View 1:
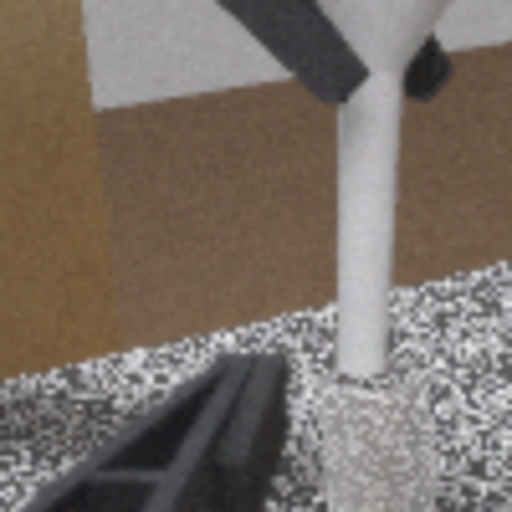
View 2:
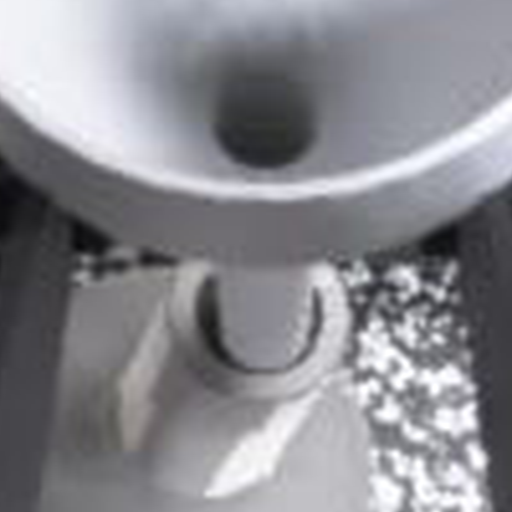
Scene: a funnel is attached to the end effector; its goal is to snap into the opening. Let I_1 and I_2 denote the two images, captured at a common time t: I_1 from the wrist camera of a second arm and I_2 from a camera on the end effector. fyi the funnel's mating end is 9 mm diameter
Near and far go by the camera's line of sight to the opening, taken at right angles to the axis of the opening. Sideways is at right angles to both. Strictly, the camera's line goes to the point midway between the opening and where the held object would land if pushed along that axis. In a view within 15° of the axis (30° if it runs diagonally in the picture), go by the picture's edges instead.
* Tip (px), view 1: (360, 370)
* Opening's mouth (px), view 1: (373, 376)
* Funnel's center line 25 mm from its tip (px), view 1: (367, 199)
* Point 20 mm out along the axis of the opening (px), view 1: (364, 244)
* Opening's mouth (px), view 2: (259, 312)
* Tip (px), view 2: (265, 329)
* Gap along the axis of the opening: 0.8 mm
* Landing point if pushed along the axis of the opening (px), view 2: (263, 332)
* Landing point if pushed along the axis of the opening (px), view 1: (361, 376)
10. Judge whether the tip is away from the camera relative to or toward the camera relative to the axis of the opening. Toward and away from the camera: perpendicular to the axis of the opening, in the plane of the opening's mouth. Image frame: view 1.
Away
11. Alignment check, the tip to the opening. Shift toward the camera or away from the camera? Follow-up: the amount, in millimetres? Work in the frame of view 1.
0.7 mm toward
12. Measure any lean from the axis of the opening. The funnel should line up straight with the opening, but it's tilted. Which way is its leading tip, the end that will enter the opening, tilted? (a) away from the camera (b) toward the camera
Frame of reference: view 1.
b
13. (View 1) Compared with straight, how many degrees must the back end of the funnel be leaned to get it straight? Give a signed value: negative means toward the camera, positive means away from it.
-9°
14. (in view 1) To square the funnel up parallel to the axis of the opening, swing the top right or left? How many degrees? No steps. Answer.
6° left
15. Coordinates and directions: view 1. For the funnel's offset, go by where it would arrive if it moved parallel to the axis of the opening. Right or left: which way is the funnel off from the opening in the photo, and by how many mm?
Left, 1.7 mm
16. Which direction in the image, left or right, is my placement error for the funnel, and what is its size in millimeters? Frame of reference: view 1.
Left, 1.7 mm
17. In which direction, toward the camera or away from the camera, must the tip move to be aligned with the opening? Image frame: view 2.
Away
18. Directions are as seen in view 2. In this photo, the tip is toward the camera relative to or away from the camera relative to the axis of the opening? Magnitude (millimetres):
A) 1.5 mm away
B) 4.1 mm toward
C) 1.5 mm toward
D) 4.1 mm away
C
